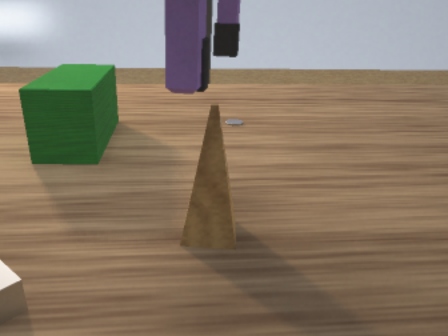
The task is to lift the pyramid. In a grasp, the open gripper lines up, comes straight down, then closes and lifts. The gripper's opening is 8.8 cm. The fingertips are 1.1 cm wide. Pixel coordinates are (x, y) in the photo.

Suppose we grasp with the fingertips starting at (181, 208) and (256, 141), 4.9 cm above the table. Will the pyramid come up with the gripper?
No.
